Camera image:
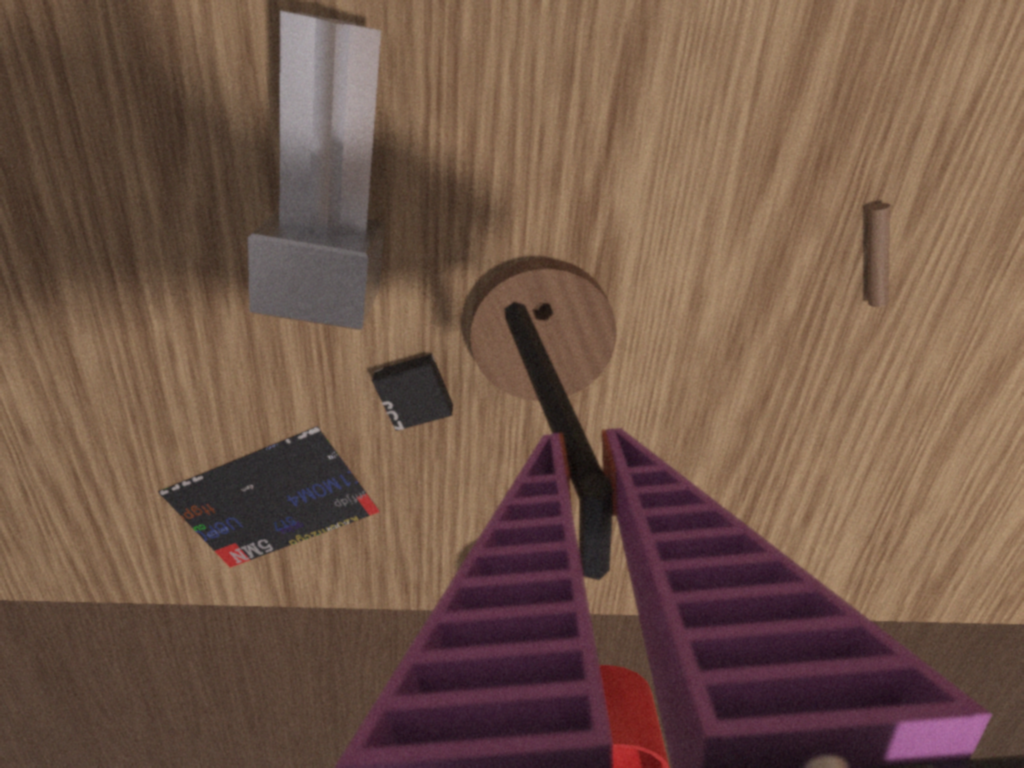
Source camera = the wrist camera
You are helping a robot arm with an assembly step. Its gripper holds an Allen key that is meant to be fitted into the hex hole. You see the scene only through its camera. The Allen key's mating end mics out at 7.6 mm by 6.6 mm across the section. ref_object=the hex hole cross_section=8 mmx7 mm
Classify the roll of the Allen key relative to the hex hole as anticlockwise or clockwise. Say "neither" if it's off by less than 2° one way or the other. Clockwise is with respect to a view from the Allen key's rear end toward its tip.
clockwise
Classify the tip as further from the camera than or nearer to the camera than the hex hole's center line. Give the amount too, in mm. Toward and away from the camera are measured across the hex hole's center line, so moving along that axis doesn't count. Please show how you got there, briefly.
Tip at [514, 310], hex hole at [542, 311]
Gap along the axis ≈ 39.4 mm
Pushed straight in, it lands at [511, 266]
Its miss has a component of 48.8 px nearer to the camera
Scale that way ≈ 2.53 px/mm
Offset = 48.8 / 2.53 = 19.3 mm
So: nearer, 19.3 mm
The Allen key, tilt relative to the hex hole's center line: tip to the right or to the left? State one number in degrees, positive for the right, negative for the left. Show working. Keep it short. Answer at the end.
Tip at [514, 310]
50 mm back along its center line: [561, 418]
If it were straight, that would be at [520, 395]
The difference has a component of 37.2 px to the right
At about 4.09 px/mm, that's 37.2 / 4.09 = 9.1 mm
Its rear end leans asin(9.1 / 50) = 10° that way, so its tip points to the left
So: -10
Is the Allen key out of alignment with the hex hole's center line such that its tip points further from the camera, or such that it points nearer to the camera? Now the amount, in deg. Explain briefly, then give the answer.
If it were straight, the Allen key would be seen about 24° from end-on
It's seen about 35° from end-on
Its rear end leans 35 - 24 = 11° further from the camera, so its tip points nearer to the camera
So: nearer, 11°
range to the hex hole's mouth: 23.9 cm
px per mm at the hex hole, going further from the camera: 2.4
